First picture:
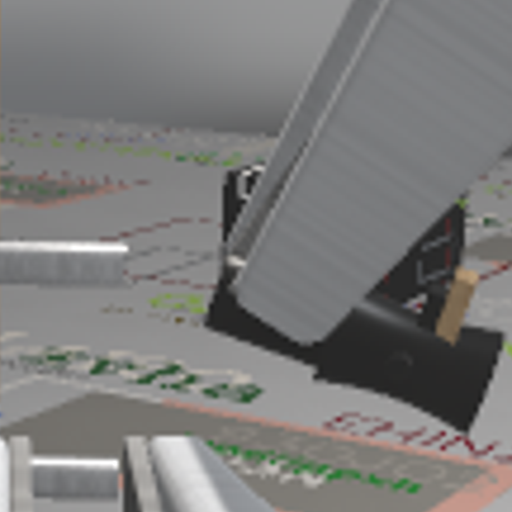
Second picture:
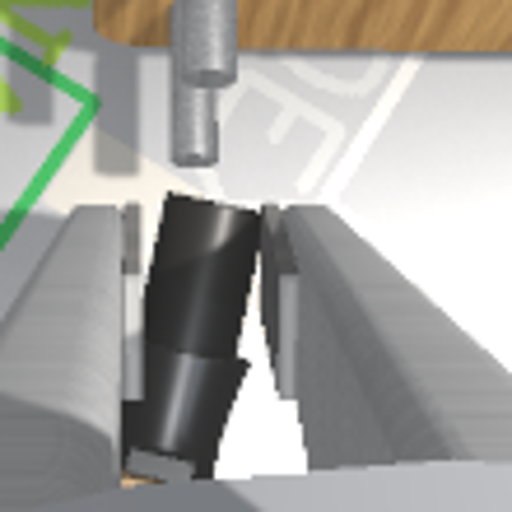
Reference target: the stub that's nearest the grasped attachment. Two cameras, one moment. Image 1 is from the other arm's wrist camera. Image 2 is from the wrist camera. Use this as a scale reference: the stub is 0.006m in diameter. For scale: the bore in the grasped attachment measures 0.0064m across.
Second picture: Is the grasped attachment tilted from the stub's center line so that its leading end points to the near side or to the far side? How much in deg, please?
16 degrees to the near side
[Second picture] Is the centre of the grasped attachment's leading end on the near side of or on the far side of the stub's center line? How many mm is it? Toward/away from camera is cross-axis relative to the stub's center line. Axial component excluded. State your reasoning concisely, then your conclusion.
The second picture: leading end at (217, 202), stub at (209, 79)
The first picture: leading end at (218, 289), stub at (124, 265)
Let g be the gap along the axis, d the offset away from the second picture's camera, and s the offset to the right in the second picture
s ≈ 0.7 mm
In the second picture it looks 13.1 mm out along the axis: 0.94 g + 0.34 d = 13.1
In the first picture it looks 3.0 mm across the axis (down is positive): 0.96 d - 0.27 s = 3.0
Solving: g = 12.7 mm, d = 3.3 mm
So: 3.3 mm to the far side
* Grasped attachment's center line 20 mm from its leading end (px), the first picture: (360, 339)
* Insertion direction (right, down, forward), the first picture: [-1.00, -0.02, 0.06]
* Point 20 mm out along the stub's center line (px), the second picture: (210, 260)
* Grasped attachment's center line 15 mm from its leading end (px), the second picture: (186, 338)
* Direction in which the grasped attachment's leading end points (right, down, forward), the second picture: [0.22, -0.98, 0.03]
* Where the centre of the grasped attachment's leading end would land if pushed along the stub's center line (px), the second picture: (216, 89)
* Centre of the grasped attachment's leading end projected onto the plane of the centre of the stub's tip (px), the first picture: (123, 287)
